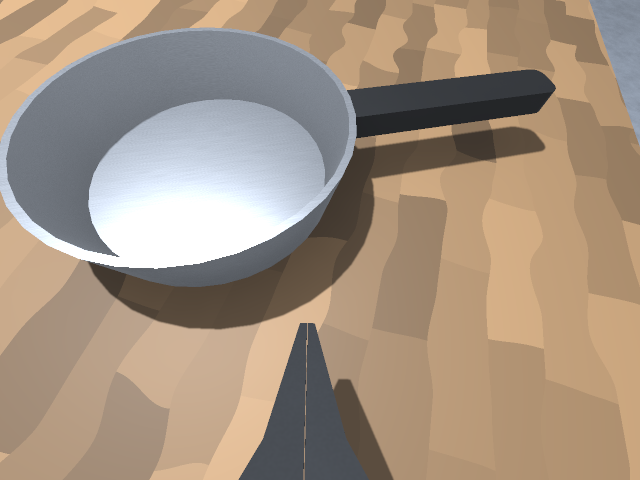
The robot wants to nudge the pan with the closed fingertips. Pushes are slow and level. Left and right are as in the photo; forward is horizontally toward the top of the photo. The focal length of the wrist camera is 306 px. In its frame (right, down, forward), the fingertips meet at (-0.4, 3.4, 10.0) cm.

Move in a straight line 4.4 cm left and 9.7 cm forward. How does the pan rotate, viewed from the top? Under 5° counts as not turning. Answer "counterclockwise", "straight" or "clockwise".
straight

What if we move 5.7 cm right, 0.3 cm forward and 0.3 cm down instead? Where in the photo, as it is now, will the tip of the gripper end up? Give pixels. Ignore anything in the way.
(471, 337)

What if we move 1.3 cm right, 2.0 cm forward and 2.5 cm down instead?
(337, 308)

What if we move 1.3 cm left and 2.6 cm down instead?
(273, 357)
